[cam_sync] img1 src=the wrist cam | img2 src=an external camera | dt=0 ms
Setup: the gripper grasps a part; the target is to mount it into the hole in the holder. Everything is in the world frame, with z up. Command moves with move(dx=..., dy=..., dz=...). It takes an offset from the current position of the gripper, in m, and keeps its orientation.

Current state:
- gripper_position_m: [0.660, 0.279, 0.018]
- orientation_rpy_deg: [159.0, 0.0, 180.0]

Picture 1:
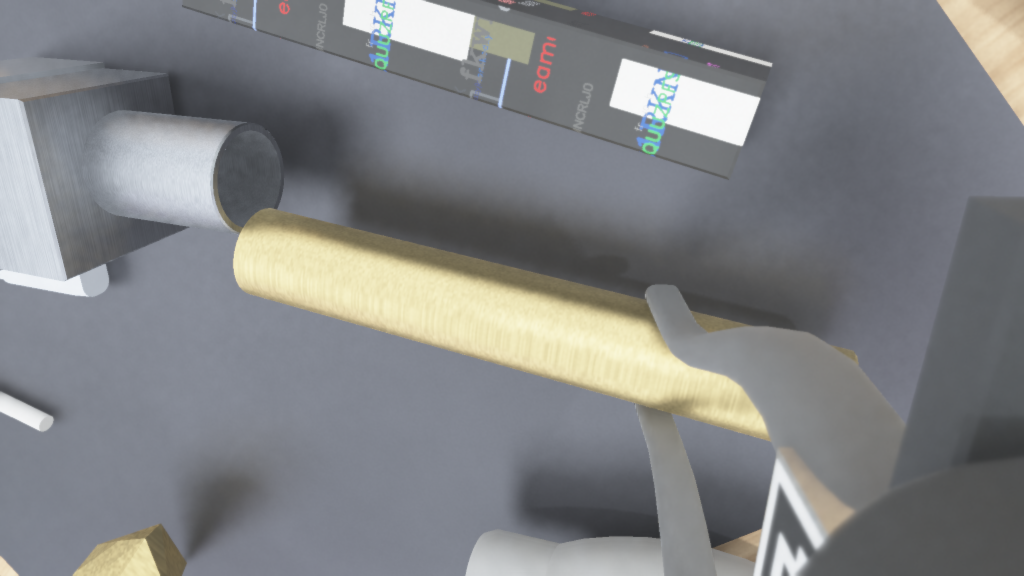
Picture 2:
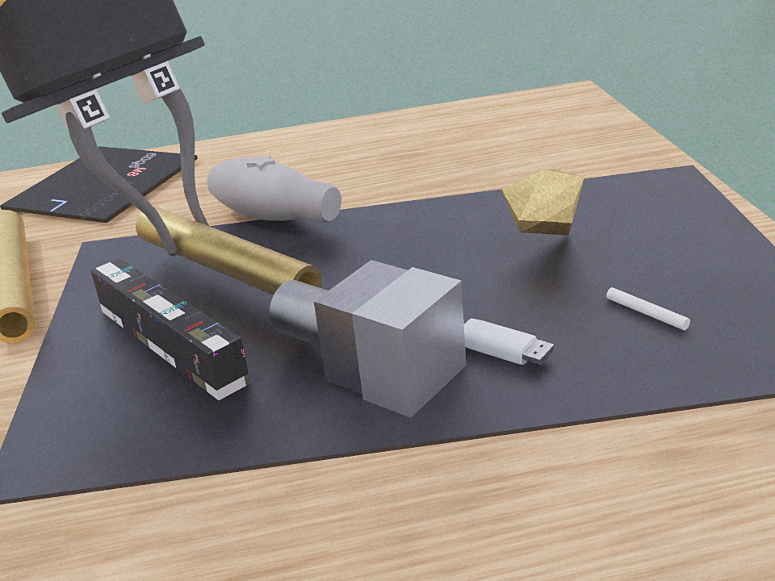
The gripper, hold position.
move(dx=0.000, dy=0.000, dz=0.000)
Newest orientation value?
[159.0, 0.0, 180.0]
